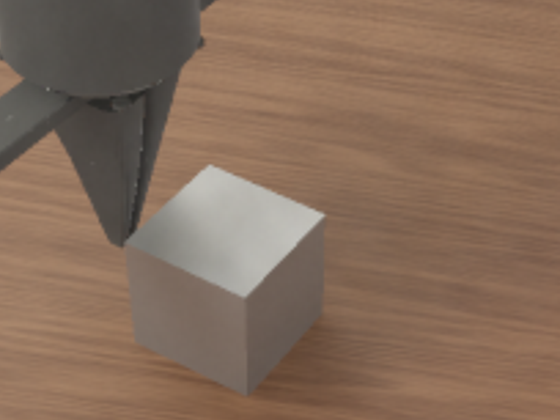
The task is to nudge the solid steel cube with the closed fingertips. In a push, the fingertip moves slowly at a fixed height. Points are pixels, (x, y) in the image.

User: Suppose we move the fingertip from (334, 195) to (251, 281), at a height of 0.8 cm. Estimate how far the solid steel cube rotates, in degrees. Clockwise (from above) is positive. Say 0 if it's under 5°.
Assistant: 0
